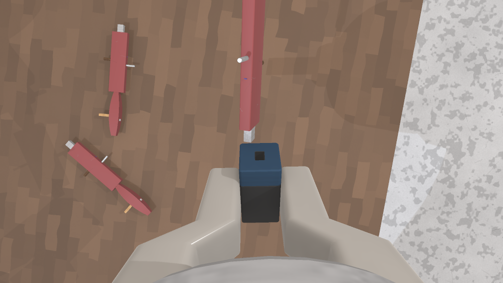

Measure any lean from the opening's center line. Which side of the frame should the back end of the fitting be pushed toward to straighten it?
Left

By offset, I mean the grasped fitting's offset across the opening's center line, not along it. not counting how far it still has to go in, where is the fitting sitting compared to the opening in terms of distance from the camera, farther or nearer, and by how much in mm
farther, 7.7 mm

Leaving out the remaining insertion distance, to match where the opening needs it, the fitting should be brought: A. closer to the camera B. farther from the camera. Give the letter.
A

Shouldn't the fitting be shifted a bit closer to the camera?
Yes

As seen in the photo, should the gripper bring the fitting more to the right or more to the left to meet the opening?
It should bring it more to the right.

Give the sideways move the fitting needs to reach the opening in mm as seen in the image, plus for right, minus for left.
+3.4 mm

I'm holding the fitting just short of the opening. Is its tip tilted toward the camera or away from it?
Toward the camera.

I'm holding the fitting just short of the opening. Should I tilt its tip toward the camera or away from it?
Away from the camera.

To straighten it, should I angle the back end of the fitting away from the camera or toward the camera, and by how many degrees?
Toward the camera, 14 degrees
